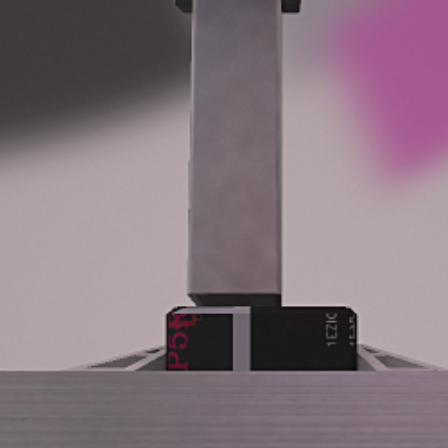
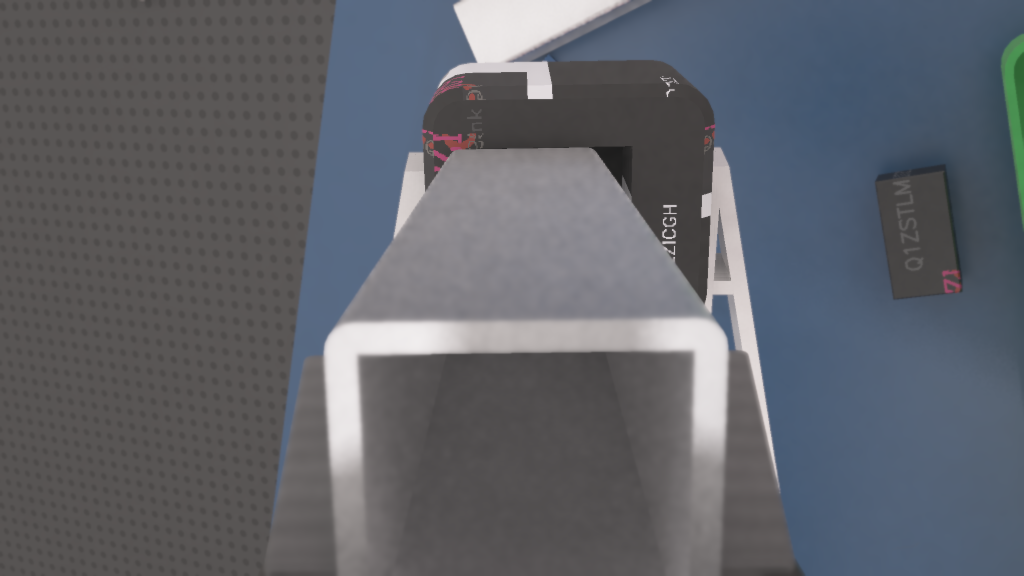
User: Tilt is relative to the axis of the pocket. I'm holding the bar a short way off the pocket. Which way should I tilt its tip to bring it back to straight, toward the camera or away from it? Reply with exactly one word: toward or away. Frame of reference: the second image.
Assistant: toward
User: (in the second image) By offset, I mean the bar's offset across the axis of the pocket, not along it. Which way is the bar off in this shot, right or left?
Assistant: It's off to the left.
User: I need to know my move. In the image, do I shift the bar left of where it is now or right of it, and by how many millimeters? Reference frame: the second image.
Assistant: Right of it, 6 mm
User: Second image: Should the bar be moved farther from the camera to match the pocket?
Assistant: Yes
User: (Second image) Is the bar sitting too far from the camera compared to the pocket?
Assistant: No
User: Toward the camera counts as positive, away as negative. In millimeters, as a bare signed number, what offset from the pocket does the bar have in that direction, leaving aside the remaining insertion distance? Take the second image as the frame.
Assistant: 1
